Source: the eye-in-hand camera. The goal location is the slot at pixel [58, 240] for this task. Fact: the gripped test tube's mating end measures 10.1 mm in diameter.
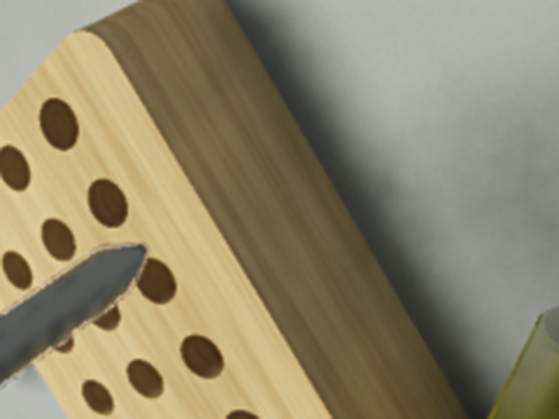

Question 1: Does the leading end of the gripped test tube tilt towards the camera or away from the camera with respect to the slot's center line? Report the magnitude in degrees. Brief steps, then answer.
If it were straight, the gripped test tube would be seen about 46° from end-on
It's seen about 44° from end-on
Its rear end leans 46 - 44 = 2° towards the camera, so its leading end points away from the camera
Answer: away, 2°
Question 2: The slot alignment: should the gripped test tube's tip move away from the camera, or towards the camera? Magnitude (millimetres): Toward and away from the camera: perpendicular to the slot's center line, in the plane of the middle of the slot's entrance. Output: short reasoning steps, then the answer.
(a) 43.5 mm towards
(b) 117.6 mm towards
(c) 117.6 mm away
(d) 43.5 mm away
Leading end at [144, 248], slot at [58, 240]
Gap along the axis ≈ 21.3 mm
Pushed straight in, it lands at [215, 199]
Its miss has a component of 154.6 px towards the camera
Scale that way ≈ 3.55 px/mm
Offset = 154.6 / 3.55 = 43.5 mm
Answer: d
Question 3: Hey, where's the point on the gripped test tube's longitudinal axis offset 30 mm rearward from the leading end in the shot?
[31, 328]
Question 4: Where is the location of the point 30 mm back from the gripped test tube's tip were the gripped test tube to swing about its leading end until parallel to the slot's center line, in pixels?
[27, 328]
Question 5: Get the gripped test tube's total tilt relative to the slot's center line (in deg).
2°
